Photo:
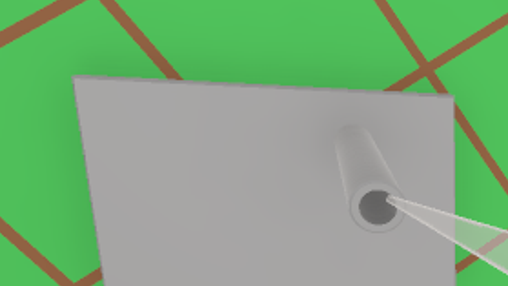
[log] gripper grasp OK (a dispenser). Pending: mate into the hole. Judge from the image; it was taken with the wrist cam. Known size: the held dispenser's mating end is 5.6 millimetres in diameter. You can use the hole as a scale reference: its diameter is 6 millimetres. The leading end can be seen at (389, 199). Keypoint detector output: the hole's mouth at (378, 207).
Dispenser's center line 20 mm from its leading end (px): (437, 220)
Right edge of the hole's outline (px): (396, 205)
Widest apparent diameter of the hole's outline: 38 px
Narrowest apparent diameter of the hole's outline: 35 px
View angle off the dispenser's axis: 20.1°
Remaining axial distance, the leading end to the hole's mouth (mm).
Hard to tell from nearly end-on: probably 0 to 12 mm. A look from the side would help.
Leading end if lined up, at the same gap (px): (381, 216)
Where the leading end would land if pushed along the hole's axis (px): (385, 190)
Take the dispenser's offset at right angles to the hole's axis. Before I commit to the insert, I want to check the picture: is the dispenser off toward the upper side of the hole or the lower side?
It's off toward the upper side in the picture.
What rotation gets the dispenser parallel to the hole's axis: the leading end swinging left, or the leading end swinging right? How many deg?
13.7° right
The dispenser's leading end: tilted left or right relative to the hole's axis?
Left
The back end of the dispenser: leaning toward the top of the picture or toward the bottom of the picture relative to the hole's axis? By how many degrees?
1.5° up
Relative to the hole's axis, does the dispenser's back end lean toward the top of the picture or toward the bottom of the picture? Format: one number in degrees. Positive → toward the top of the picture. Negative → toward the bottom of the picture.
1.5
